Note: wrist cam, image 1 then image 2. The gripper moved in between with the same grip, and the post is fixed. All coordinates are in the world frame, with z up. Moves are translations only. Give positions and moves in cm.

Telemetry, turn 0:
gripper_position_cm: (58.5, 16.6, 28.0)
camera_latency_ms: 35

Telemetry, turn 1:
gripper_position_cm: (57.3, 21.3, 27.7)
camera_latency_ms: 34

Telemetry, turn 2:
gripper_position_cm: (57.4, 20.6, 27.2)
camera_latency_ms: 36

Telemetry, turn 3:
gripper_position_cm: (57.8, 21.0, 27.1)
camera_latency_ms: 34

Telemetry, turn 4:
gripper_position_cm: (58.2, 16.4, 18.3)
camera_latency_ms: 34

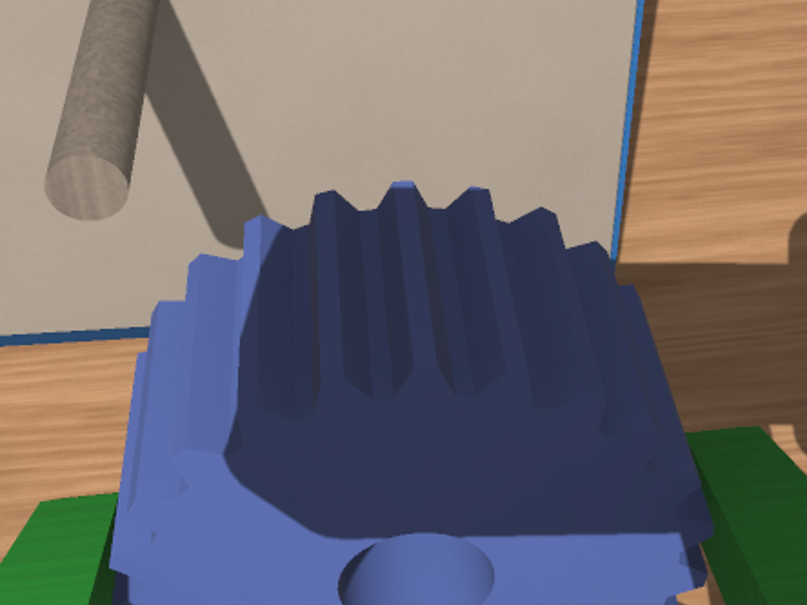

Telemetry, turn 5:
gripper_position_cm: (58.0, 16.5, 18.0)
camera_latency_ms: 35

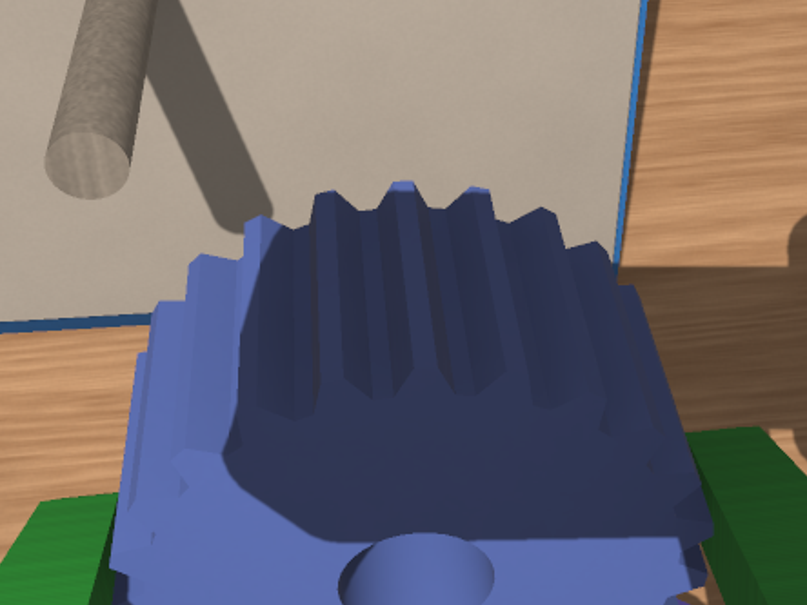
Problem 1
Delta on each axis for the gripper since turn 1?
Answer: (0.7, -4.8, -9.7)

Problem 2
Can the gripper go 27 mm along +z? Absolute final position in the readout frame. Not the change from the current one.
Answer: (58.0, 16.5, 20.7)
